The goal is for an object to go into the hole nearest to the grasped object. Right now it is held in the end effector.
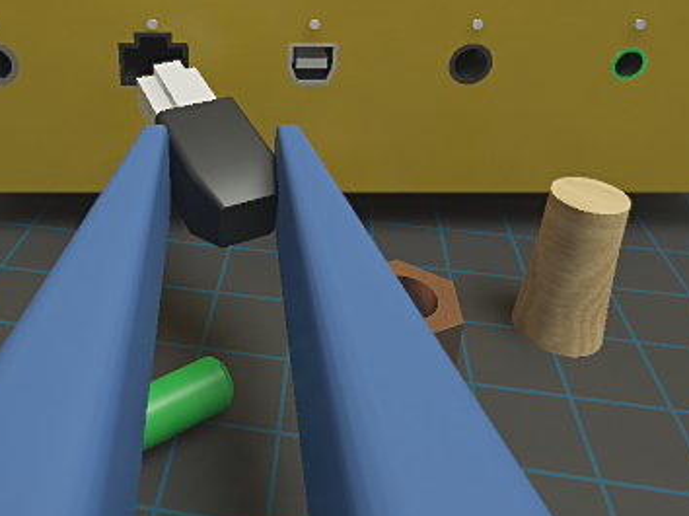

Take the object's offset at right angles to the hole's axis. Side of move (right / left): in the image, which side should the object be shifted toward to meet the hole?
Left
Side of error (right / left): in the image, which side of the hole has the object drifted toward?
Right
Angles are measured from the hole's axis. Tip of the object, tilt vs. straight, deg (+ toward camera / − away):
7°
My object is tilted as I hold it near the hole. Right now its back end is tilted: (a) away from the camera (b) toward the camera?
a
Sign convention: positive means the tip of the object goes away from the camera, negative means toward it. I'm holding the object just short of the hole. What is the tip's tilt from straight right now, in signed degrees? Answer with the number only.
-7
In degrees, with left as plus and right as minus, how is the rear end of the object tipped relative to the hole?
-25°
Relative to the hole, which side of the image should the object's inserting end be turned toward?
Right
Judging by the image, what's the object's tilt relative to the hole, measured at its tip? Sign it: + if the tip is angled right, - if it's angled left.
-25°
